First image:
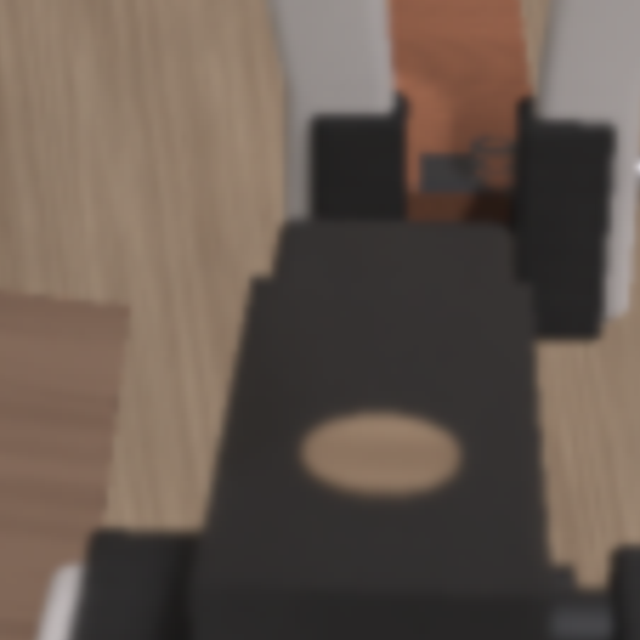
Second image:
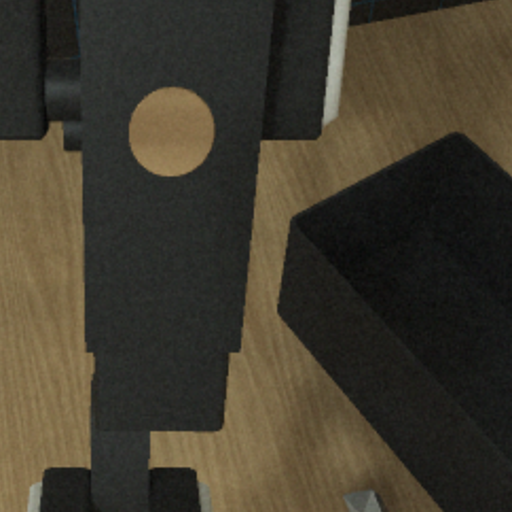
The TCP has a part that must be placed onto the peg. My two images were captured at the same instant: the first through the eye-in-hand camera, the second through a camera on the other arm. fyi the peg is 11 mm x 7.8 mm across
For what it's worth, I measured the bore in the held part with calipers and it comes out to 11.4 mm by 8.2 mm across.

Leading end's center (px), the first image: (392, 349)
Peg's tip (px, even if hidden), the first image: (457, 402)
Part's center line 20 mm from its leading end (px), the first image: (383, 495)
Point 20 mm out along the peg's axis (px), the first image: (459, 536)
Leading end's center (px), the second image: (156, 392)
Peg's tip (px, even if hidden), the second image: (120, 388)
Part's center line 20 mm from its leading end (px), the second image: (161, 237)
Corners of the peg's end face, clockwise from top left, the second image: (99, 371), (140, 371), (141, 407), (98, 407)
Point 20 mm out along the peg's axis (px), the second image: (120, 245)
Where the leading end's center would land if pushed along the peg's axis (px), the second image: (155, 409)
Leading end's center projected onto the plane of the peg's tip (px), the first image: (392, 335)

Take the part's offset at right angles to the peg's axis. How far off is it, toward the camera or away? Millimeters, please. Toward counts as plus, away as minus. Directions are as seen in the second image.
+5 mm

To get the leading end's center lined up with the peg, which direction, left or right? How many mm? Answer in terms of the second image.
5 mm left

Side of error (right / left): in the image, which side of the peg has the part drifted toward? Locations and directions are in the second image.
Right

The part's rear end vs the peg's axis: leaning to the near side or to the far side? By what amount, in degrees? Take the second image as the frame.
3° to the far side

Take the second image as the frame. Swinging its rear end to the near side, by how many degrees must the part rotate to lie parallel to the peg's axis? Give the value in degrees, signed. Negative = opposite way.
3
